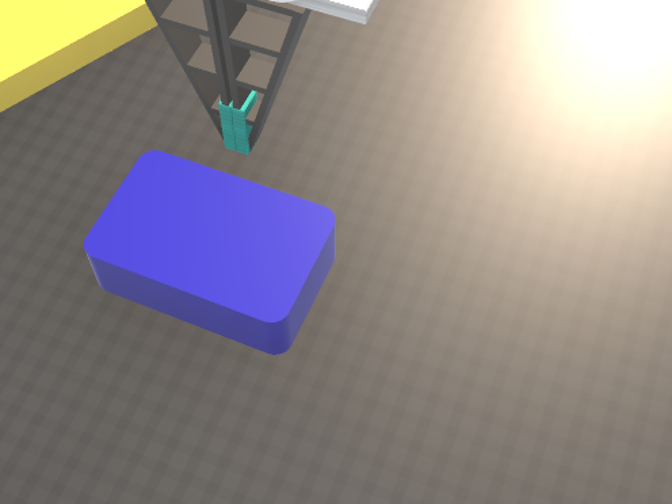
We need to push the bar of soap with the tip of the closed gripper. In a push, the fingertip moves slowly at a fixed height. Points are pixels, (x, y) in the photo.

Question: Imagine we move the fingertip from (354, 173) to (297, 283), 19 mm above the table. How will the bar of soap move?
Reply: It slides, and turns clockwise by about 35° (seen from above).
